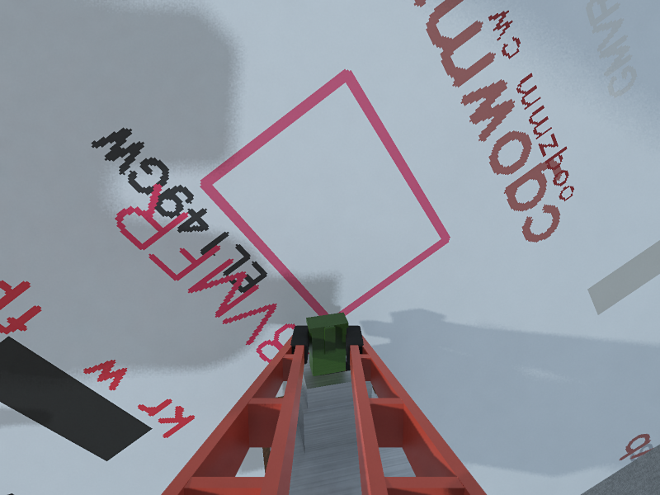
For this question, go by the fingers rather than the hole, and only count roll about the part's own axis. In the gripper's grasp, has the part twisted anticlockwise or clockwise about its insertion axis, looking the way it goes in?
Anticlockwise
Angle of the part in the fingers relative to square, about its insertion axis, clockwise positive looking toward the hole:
-14°
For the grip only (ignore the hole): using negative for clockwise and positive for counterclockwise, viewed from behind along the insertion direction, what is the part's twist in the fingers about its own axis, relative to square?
14°
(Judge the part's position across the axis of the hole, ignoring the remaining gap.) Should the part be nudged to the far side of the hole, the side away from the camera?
Yes
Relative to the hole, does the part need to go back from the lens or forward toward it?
Back from the lens, 1 mm.
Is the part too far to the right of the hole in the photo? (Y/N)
N
